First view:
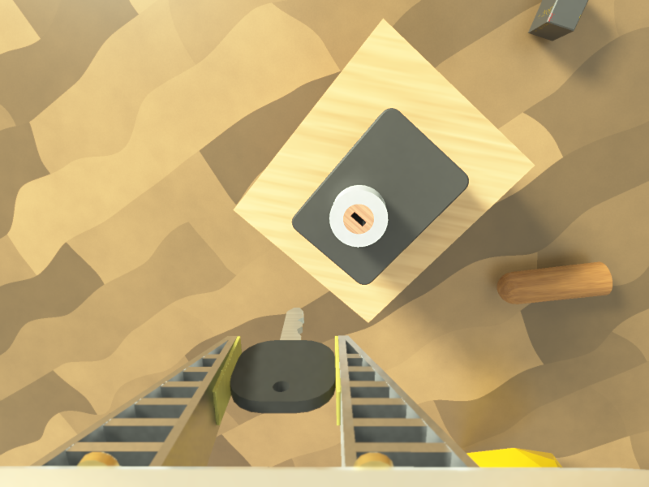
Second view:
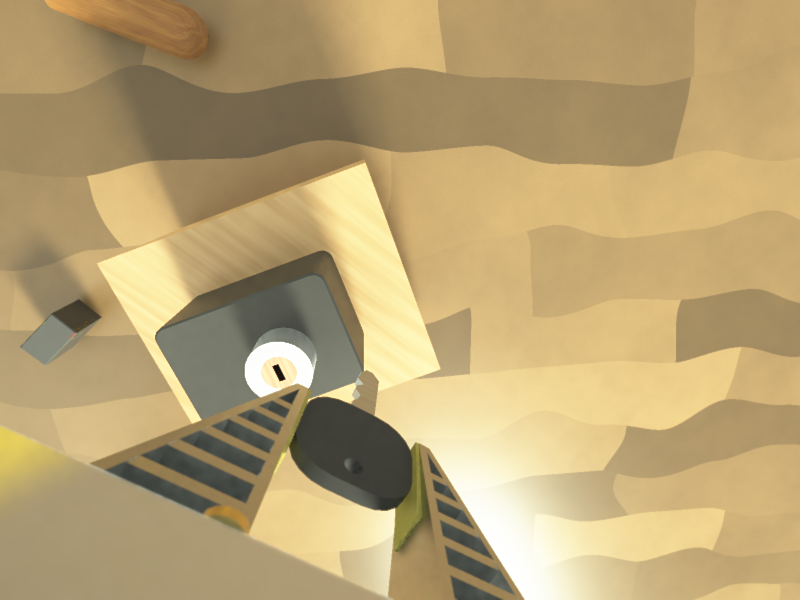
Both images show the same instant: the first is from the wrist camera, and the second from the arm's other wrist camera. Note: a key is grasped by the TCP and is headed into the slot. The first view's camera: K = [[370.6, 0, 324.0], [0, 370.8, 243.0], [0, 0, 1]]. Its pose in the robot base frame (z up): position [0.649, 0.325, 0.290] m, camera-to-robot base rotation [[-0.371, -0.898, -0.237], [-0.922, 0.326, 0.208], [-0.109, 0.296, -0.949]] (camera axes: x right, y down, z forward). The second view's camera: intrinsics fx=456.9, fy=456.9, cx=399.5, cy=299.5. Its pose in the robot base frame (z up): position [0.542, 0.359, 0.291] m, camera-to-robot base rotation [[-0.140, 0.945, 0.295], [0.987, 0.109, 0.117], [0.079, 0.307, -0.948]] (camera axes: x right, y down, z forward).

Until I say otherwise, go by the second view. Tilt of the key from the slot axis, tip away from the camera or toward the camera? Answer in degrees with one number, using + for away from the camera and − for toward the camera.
1
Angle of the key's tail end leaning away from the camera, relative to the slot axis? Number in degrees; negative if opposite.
-1
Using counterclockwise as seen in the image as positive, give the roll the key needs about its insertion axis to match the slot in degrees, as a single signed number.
-41
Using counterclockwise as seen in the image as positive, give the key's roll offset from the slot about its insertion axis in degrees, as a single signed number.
41
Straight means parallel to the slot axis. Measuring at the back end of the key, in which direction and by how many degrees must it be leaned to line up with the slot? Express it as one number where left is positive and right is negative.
-6°
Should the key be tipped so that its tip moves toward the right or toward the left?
Its tip should move toward the left.
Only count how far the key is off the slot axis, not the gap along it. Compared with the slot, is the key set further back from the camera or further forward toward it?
Further forward
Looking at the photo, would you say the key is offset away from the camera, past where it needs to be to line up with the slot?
No
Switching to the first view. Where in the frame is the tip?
(296, 310)
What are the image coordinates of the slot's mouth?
(358, 219)
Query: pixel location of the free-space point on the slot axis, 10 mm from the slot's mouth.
(357, 225)
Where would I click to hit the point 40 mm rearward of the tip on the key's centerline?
(283, 384)
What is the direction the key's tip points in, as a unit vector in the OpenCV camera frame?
[0.01, -0.28, 0.96]
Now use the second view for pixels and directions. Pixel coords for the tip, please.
(368, 374)
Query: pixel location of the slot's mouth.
(279, 372)
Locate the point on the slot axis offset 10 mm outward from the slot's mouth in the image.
(273, 386)
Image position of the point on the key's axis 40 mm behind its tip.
(351, 462)
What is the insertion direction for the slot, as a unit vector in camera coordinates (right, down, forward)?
[-0.08, -0.31, 0.95]
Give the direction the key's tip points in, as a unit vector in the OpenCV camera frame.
[0.01, -0.28, 0.96]
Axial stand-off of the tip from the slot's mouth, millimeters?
28.7 mm
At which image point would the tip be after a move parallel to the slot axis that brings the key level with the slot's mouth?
(367, 335)
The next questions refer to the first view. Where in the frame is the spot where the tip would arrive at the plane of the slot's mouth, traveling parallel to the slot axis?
(309, 278)
